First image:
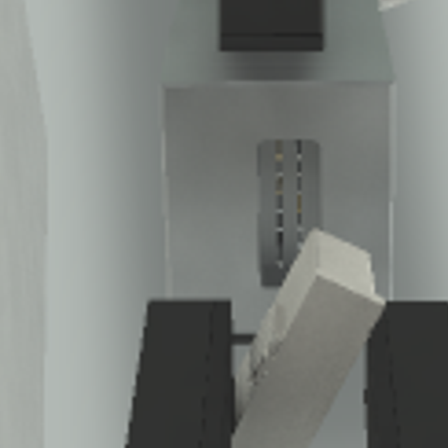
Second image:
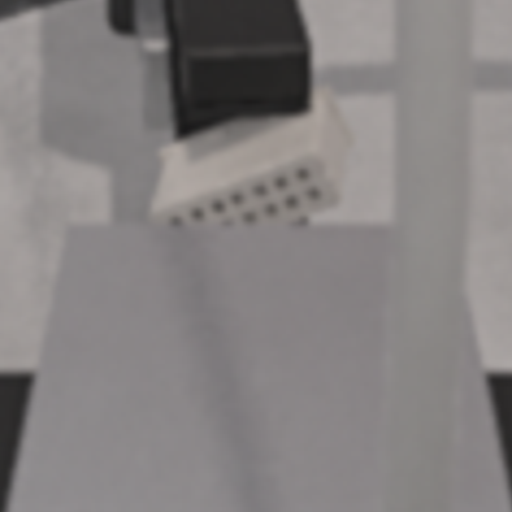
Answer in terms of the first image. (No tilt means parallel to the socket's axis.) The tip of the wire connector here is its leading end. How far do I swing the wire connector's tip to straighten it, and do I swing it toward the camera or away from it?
6.0°, toward the camera
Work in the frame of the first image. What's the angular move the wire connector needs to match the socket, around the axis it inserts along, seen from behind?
26.5 degrees counterclockwise
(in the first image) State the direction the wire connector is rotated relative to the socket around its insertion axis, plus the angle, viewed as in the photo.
clockwise, 26.5°
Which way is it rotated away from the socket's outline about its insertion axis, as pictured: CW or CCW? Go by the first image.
CW
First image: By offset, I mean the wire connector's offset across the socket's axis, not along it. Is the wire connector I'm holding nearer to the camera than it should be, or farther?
It's farther than it should be.
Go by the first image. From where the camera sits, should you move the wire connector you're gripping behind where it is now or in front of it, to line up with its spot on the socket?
In front
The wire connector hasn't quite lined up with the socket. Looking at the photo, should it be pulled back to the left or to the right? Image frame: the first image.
It should be pulled back to the left.
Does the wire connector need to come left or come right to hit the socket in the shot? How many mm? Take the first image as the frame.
Left, 1.5 mm
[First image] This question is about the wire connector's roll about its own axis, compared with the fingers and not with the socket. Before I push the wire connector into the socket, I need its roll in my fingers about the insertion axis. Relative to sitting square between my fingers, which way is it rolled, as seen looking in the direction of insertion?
Clockwise
